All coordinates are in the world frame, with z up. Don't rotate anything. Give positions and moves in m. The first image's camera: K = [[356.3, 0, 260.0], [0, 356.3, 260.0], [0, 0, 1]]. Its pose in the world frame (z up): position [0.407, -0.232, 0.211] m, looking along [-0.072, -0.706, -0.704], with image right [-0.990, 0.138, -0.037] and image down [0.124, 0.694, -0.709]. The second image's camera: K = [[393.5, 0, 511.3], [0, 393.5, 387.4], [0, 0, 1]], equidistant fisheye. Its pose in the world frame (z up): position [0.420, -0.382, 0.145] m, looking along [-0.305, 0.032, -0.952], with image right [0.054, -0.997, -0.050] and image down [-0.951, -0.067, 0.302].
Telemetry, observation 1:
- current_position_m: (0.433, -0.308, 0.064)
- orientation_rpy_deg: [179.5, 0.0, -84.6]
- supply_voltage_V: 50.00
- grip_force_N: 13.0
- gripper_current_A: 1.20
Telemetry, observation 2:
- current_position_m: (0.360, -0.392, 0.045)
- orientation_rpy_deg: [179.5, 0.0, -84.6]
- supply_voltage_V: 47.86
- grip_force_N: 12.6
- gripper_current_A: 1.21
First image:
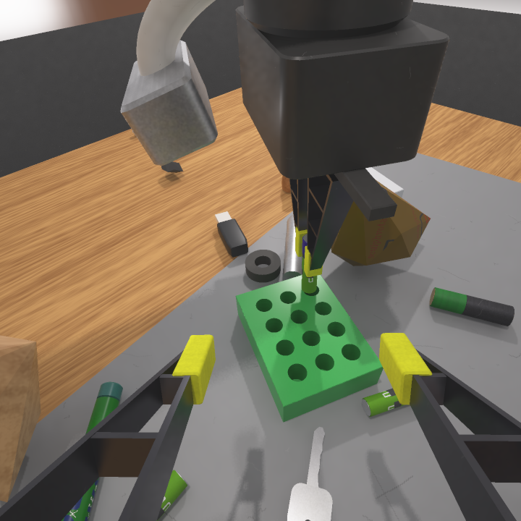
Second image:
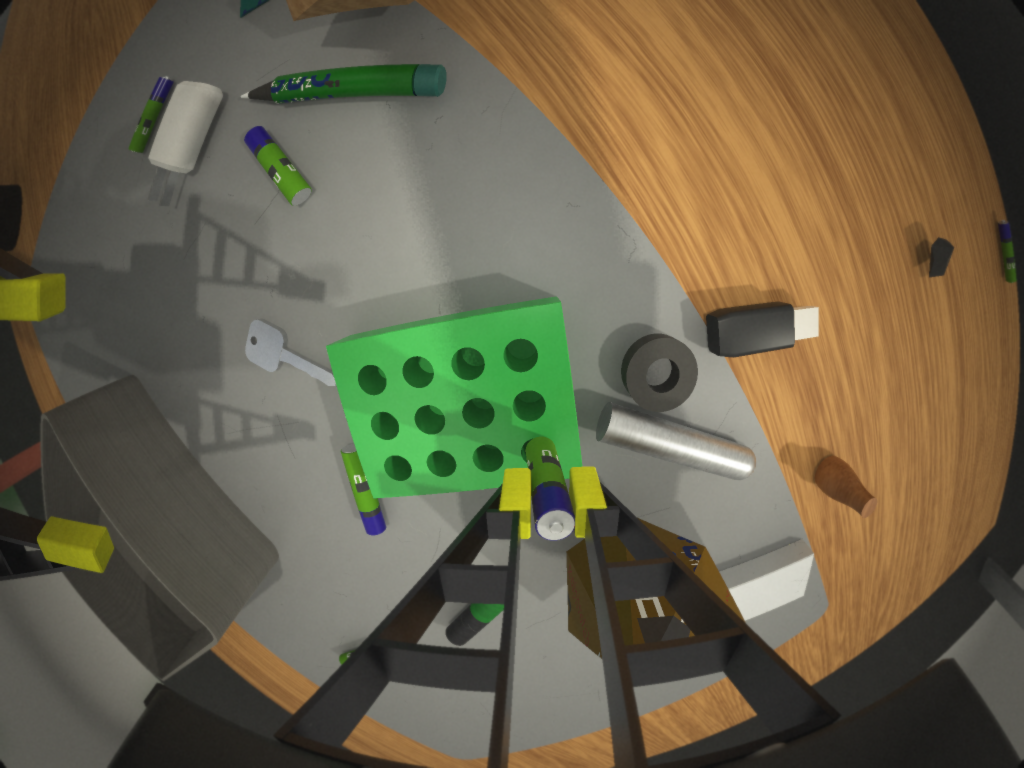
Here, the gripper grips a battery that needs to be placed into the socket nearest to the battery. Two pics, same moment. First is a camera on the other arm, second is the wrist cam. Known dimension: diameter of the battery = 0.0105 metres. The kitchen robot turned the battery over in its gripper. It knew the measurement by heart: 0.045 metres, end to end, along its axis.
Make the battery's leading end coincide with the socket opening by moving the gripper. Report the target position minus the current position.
(-0.001, 0.001, -0.001)
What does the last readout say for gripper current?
1.21 A
